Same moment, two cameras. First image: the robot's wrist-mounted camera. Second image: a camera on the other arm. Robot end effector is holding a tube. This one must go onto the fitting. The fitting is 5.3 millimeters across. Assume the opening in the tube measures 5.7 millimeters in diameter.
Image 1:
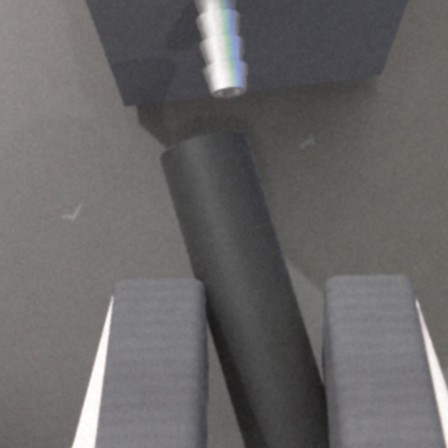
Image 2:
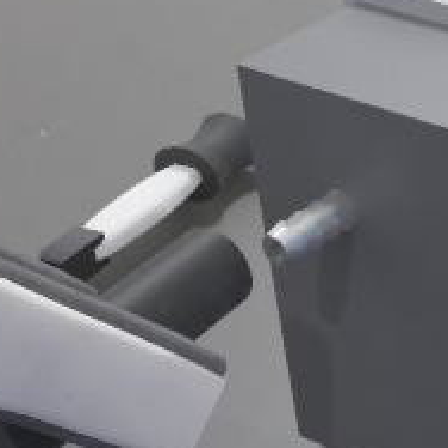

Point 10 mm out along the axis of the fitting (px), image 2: [216, 286]
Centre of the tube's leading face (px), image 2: [217, 265]
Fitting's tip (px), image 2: [274, 250]
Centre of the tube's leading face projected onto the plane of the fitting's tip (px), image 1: [195, 97]
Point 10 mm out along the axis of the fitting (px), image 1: [241, 174]
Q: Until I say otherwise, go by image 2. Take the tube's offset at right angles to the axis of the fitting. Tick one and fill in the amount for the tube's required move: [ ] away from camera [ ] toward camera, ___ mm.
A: Toward camera, 3 mm
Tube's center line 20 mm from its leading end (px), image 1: [251, 308]
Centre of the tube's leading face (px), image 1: [202, 146]
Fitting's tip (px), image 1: [229, 92]
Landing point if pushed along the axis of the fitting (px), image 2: [251, 245]
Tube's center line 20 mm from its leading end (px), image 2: [113, 345]
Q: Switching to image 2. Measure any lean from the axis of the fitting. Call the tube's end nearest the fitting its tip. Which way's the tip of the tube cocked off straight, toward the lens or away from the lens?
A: Away
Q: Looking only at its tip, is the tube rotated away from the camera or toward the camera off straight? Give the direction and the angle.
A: Away from the camera, 7°
